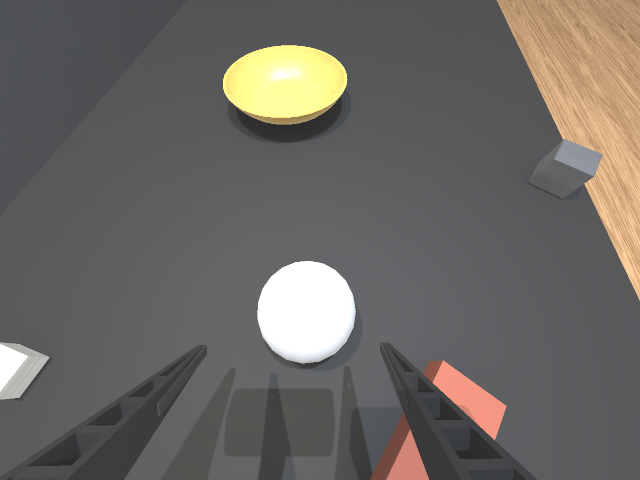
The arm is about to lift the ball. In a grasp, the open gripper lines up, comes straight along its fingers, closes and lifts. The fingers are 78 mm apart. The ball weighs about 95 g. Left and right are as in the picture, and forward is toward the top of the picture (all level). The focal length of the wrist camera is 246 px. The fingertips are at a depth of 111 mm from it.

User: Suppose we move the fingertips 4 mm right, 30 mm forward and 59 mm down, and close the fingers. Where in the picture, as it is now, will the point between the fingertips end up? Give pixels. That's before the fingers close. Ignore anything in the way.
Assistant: [309, 308]

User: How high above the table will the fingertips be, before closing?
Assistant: 29 mm

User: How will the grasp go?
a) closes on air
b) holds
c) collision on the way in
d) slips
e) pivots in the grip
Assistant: b

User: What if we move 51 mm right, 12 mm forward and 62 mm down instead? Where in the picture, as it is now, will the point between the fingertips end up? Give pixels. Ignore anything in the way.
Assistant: [376, 336]

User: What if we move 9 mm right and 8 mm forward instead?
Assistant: [313, 330]
